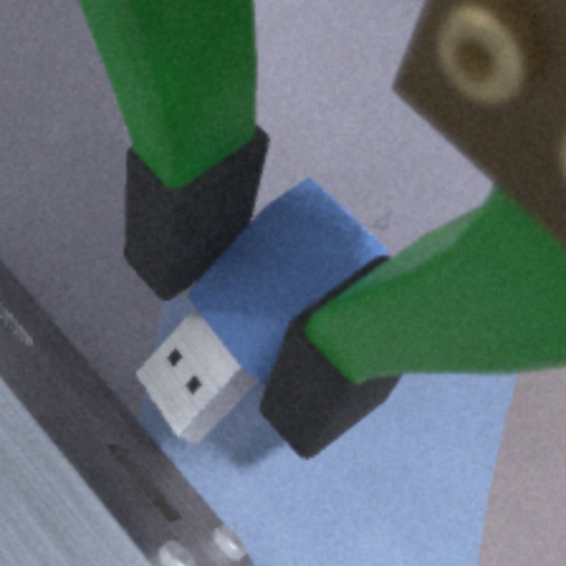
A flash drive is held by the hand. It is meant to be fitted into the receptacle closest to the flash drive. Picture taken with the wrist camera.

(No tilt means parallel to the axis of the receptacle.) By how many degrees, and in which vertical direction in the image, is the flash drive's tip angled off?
2° down

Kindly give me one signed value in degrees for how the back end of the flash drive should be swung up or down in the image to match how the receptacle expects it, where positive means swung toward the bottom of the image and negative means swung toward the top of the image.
+2°

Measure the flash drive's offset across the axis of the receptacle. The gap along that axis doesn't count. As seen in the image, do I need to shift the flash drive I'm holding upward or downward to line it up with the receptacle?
downward

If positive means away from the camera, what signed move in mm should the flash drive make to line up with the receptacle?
-2 mm
